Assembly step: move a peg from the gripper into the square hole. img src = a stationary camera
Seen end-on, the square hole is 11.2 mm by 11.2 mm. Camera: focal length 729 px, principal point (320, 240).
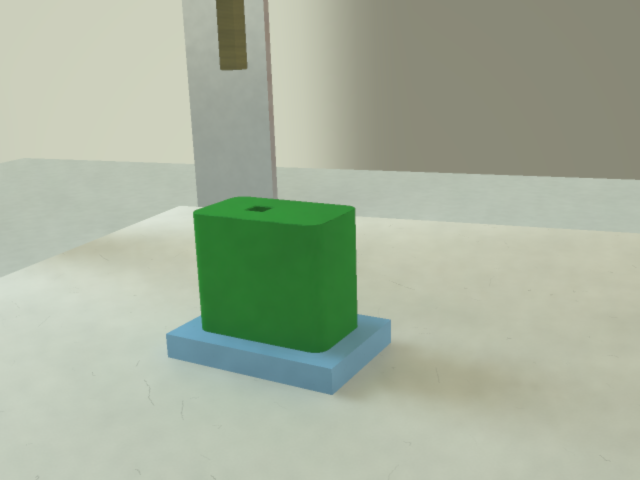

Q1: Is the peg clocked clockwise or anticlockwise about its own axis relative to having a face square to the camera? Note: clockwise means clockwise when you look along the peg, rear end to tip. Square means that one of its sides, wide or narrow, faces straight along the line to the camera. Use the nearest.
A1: clockwise
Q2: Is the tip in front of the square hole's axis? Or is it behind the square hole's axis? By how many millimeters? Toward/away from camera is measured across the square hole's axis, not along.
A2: Hard to tell from this view: somewhere between 3.0 mm behind and 14.0 mm behind. A closer look or another angle would help.
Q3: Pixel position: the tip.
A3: (233, 69)
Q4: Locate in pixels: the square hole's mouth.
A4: (259, 208)
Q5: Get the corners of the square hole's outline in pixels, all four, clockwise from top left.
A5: (244, 209), (256, 205), (274, 207), (262, 211)
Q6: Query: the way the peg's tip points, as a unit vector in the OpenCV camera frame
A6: [0.03, 0.97, 0.26]
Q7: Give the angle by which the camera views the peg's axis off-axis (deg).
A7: 88°
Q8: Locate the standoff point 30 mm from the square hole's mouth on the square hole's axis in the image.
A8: (256, 150)
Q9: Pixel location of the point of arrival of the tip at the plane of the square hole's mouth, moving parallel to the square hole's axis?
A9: (242, 207)
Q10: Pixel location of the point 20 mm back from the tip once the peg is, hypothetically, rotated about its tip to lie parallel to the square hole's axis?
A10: (231, 27)
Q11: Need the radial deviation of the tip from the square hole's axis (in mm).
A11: 10.3 mm
